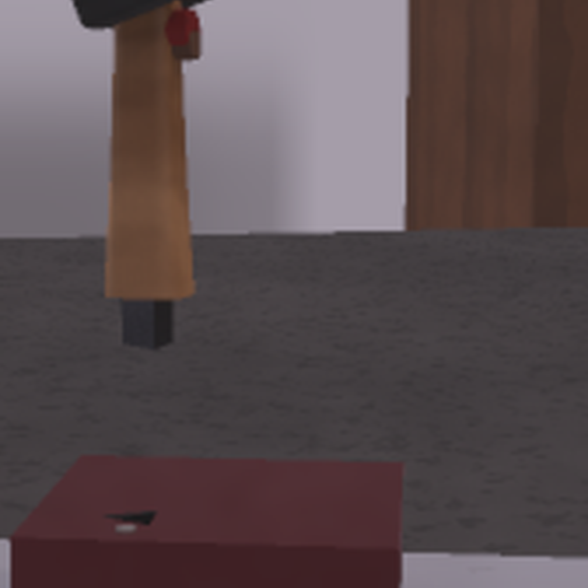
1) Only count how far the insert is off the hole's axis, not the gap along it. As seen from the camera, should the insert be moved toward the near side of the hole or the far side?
far
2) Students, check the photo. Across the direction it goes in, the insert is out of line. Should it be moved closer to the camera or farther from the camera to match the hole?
Farther
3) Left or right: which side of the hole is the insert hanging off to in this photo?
right
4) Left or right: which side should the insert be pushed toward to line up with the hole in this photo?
left
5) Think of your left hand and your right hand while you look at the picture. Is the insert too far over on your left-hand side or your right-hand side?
It's too far over on the right-hand side.
